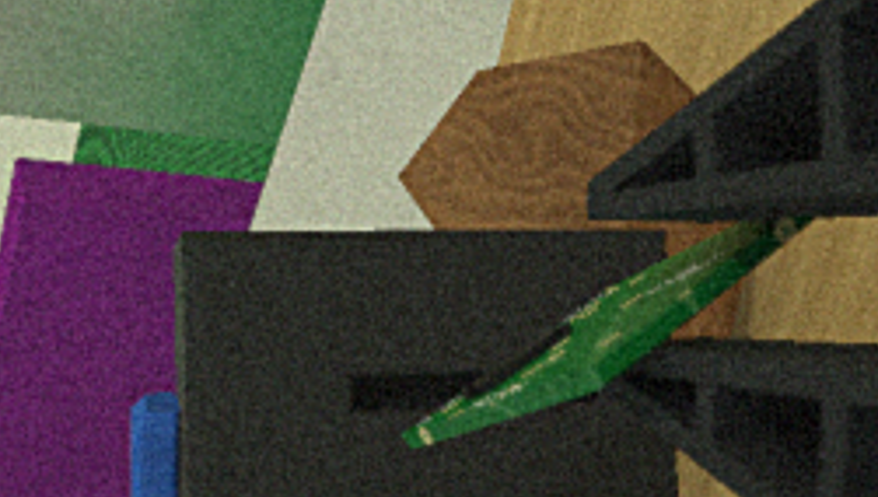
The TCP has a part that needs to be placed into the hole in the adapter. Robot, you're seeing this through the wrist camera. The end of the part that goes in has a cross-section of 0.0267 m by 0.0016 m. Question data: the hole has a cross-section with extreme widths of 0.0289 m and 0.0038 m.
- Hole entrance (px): x=479, y=389
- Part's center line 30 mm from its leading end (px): x=672, y=298
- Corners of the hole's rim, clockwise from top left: x=351, y=375, x=599, y=367, x=600, y=401, x=352, y=410
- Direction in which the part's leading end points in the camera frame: [-0.16, 0.23, 0.96]
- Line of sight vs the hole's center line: 18°
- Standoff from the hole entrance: 19.2 mm
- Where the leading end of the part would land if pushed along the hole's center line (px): x=457, y=374

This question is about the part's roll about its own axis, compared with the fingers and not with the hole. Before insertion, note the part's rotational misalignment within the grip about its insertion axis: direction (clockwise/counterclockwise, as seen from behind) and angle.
Counterclockwise, 31°

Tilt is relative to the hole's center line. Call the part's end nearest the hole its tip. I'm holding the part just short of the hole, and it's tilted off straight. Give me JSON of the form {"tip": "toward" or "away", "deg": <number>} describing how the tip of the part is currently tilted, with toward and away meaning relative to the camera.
{"tip": "toward", "deg": 4}

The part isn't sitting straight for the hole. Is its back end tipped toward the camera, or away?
Away

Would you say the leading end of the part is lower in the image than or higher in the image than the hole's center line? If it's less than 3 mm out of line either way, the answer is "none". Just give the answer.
none

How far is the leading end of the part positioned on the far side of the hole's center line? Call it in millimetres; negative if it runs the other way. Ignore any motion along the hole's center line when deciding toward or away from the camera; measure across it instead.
-2.4

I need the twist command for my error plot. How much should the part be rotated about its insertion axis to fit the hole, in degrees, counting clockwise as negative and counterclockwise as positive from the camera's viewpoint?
-31°

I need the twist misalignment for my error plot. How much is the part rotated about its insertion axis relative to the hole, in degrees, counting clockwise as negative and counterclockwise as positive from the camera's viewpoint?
31°

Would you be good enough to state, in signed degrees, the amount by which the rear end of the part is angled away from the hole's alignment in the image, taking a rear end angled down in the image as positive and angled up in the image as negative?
-6°
